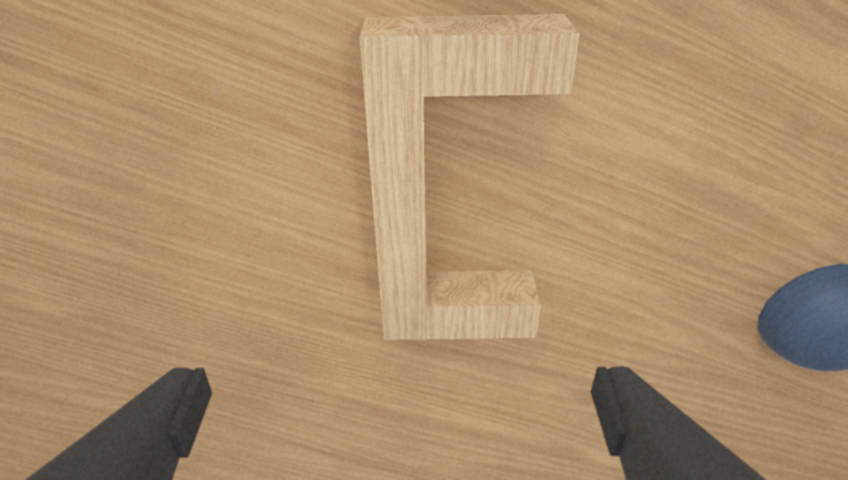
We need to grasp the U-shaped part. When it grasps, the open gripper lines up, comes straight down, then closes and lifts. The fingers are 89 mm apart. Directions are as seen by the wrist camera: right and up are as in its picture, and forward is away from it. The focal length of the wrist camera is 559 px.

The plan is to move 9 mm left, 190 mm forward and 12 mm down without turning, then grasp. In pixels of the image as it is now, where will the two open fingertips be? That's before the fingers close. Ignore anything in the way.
(321, 318) and (477, 318)

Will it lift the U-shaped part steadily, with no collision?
No.

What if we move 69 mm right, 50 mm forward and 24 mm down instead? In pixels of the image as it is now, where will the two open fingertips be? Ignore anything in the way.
(485, 417) and (761, 416)

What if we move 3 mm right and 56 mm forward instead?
(283, 337) and (551, 337)

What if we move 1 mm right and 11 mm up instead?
(214, 332) and (597, 331)

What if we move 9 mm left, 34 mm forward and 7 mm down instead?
(224, 374) and (527, 373)

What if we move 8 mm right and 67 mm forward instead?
(304, 332) and (557, 331)

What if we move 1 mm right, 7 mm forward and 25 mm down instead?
(226, 472) and (589, 470)

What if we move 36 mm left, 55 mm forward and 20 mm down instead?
(162, 398) and (432, 397)
